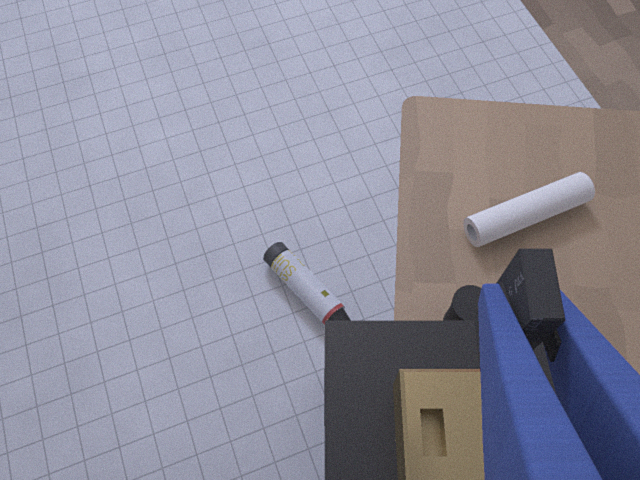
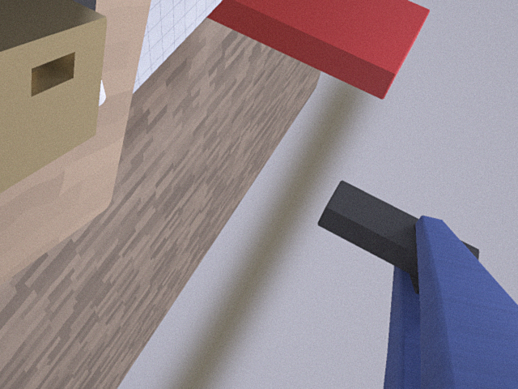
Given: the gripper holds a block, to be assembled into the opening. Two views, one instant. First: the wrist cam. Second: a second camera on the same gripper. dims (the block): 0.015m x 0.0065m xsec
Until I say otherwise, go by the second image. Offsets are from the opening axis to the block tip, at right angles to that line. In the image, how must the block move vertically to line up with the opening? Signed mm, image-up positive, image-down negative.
-3.4 mm
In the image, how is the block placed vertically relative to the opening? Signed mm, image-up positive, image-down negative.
+3.4 mm
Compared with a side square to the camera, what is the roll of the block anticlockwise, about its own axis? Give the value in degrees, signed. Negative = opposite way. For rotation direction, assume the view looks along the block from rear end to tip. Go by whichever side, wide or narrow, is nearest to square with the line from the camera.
34.9
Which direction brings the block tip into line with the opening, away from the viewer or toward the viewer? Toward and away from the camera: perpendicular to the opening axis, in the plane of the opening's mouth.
Toward
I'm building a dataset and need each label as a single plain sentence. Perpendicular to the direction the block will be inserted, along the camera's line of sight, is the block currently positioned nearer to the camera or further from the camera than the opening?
It is positioned further from the camera.
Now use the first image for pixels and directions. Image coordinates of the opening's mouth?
(433, 432)
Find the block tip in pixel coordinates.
(489, 345)
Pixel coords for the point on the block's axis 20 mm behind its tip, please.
(511, 318)
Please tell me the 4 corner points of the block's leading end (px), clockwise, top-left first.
(473, 316), (498, 316), (506, 374), (480, 374)
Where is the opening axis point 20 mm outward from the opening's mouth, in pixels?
(442, 422)
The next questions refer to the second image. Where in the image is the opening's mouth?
(53, 73)
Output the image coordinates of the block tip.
(329, 201)
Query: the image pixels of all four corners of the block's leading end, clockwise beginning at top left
(341, 179), (332, 196), (316, 224), (325, 206)
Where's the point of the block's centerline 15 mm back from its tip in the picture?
(379, 227)
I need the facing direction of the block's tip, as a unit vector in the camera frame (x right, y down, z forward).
[-0.87, -0.46, 0.16]
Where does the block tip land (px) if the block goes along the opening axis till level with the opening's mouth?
(70, 69)
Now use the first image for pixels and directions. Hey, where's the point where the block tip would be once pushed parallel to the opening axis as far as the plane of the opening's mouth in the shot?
(434, 412)
